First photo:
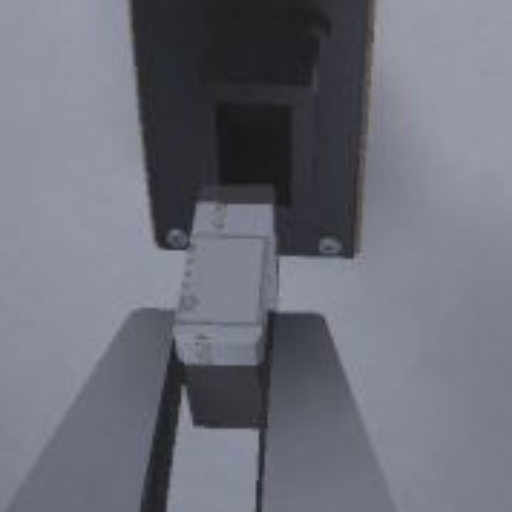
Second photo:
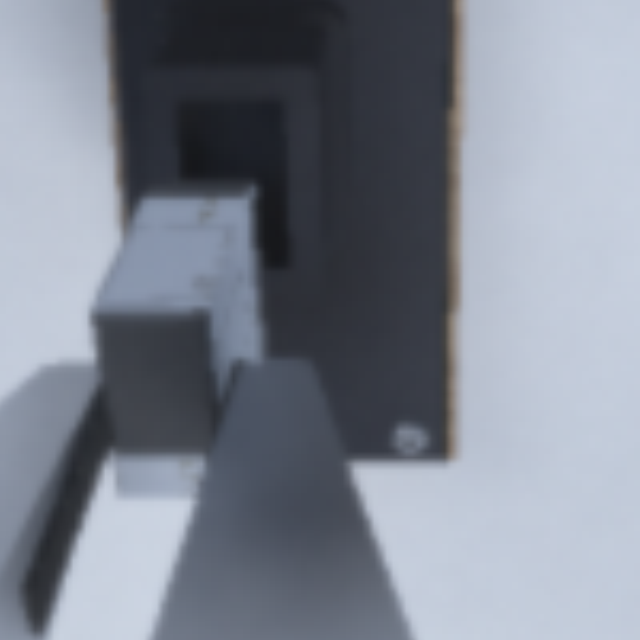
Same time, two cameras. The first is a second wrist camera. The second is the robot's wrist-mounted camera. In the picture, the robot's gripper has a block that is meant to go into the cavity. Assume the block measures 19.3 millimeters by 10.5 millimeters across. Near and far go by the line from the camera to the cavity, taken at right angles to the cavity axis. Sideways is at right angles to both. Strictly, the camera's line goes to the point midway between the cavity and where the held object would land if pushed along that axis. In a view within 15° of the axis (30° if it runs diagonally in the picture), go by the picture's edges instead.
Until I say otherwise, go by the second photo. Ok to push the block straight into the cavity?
Yes. It's lined up and straight, so slide it straight in.

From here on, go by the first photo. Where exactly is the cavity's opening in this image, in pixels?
(254, 156)

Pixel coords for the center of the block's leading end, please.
(242, 232)

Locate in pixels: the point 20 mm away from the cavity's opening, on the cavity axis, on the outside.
(243, 235)

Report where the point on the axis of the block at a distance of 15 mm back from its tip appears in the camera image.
(233, 305)

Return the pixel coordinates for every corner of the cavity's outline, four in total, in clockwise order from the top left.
(214, 101), (292, 105), (292, 206), (220, 203)

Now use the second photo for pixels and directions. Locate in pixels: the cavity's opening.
(233, 186)

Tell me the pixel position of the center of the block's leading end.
(210, 266)

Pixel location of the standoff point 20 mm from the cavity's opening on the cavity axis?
(209, 259)

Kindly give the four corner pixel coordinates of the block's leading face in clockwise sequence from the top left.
(160, 188), (246, 186), (259, 340), (177, 342)

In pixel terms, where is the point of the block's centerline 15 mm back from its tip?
(186, 333)

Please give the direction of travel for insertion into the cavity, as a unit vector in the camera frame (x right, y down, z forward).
[-0.03, -0.48, 0.88]

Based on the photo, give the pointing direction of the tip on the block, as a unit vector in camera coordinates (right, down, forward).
[-0.01, -0.48, 0.88]

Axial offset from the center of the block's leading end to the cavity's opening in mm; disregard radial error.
20.1 mm

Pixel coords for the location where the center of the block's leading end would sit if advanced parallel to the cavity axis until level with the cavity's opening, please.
(234, 192)

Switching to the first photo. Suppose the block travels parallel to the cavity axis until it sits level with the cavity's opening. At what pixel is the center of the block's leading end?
(254, 152)
